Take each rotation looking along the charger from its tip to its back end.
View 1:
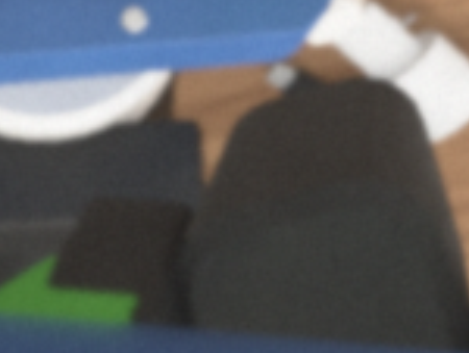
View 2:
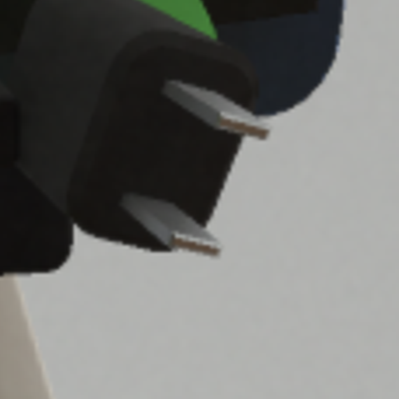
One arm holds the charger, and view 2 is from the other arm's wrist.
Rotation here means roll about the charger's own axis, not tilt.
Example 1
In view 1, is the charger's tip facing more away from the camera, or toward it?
away
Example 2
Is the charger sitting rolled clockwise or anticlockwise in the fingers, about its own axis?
clockwise
